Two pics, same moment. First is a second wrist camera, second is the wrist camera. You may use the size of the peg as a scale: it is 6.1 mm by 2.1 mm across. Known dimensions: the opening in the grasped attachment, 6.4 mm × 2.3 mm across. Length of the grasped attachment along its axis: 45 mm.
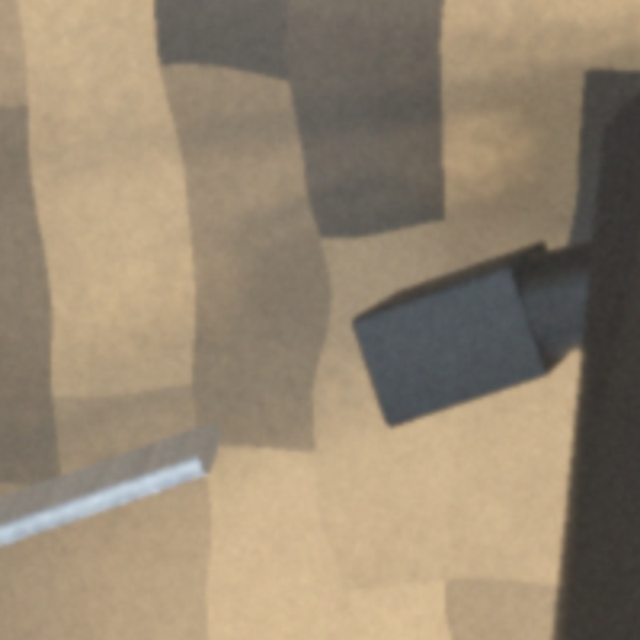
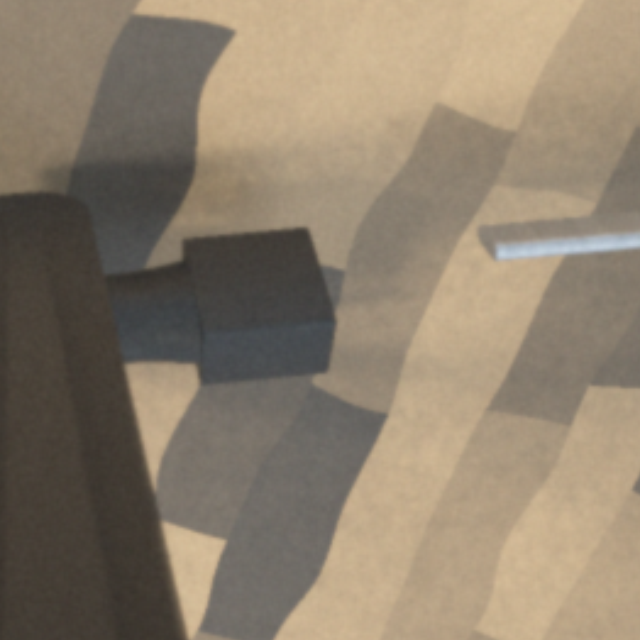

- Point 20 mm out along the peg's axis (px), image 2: (306, 259)
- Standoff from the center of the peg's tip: 19.3 mm
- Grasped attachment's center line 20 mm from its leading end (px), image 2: (136, 316)
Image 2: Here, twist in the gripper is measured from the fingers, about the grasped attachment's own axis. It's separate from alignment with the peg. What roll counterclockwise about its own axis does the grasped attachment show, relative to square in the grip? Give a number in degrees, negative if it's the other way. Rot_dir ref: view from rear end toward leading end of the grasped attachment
-23.1
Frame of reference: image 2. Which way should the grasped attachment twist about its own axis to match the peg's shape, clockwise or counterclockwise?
Counterclockwise
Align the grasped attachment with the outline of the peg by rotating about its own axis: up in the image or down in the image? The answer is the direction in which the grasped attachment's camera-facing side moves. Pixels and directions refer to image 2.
Up
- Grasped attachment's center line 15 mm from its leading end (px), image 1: (557, 301)
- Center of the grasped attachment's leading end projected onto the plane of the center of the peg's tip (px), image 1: (184, 430)
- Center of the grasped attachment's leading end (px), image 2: (318, 299)
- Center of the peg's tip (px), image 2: (487, 243)
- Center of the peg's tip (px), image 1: (210, 447)
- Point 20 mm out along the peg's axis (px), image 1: (421, 373)
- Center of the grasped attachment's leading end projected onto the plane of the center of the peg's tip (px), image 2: (493, 283)
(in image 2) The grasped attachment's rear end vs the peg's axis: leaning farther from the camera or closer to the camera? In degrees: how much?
Closer, 0.8°
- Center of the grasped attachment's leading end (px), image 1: (392, 357)
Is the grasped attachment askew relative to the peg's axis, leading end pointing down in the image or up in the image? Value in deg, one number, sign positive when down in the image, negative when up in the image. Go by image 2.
-0.4
